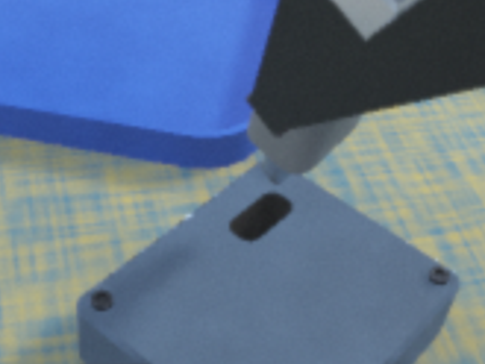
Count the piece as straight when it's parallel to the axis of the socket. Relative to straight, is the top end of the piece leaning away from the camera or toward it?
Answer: It leans 14 degrees toward the camera.

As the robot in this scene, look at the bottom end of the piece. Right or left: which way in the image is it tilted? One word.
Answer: left

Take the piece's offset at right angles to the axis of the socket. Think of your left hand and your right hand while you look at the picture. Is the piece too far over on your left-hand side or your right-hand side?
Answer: It's too far over on the right-hand side.
